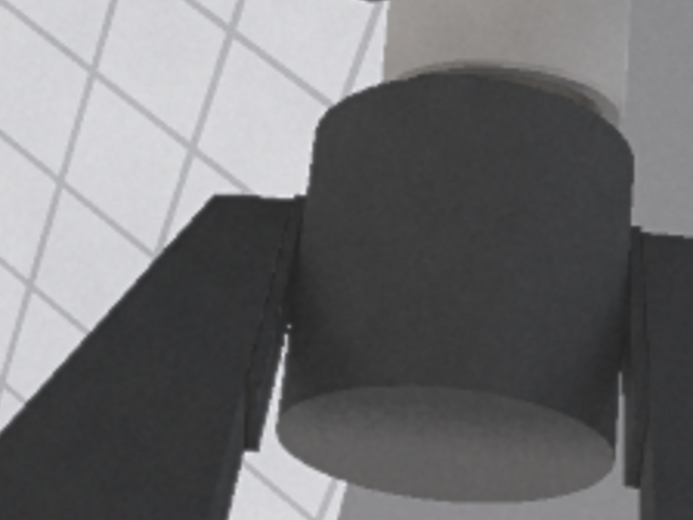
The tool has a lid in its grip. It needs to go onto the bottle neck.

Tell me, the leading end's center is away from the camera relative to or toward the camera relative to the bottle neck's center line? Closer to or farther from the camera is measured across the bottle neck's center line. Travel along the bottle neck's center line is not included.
Toward

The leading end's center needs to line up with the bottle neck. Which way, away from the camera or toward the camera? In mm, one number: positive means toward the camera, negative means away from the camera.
-1

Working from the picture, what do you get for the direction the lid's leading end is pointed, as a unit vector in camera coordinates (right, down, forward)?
[0.08, -0.91, 0.42]

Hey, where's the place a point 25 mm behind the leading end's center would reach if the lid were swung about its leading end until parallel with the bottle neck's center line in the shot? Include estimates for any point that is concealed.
(452,455)

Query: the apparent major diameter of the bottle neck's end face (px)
235 px

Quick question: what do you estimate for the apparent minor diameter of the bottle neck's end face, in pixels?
85 px

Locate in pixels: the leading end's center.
(474,152)

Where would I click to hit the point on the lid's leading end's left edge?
(314,137)

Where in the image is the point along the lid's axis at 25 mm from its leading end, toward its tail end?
(445,444)

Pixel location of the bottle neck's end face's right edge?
(619,120)

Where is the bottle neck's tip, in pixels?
(501,112)

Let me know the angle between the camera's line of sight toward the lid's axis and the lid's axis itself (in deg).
63°

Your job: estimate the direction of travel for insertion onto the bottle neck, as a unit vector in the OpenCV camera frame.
[0.07, -0.95, 0.31]

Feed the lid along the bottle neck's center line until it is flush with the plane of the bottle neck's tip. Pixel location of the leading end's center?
(477,105)

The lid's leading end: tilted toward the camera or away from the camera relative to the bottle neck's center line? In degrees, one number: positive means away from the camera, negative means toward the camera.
7

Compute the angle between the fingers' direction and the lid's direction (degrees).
37°
